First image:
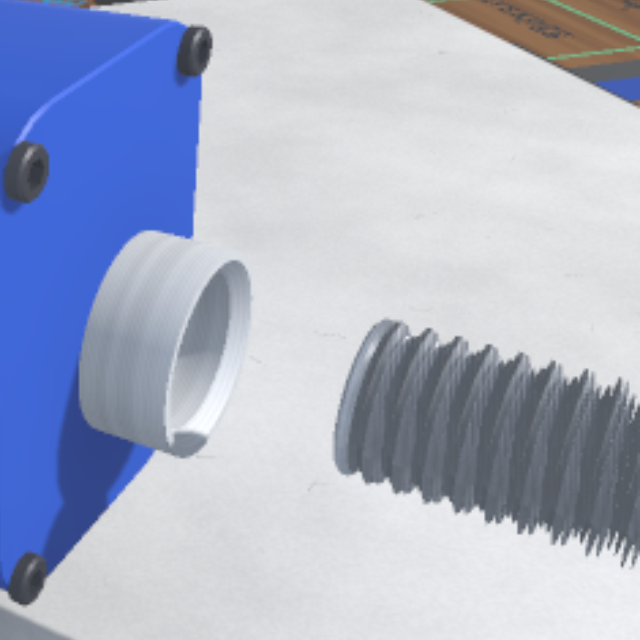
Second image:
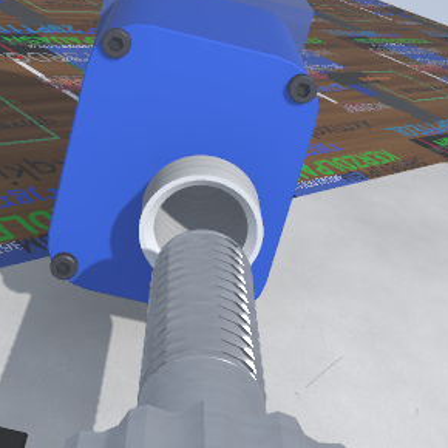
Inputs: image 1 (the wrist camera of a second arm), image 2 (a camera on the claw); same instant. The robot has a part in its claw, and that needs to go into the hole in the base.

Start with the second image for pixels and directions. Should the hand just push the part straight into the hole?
Yes. It's lined up and straight, so guide it straight in.
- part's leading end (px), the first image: (361, 395)
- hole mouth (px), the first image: (212, 355)
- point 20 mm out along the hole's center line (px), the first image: (377, 402)
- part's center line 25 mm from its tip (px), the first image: (604, 466)
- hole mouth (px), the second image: (200, 232)
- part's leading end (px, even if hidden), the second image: (201, 272)
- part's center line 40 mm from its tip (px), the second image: (201, 401)
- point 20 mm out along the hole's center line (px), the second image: (201, 278)
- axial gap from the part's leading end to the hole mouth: 18.2 mm
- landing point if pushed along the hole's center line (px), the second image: (201, 230)
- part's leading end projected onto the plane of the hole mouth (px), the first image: (212, 352)
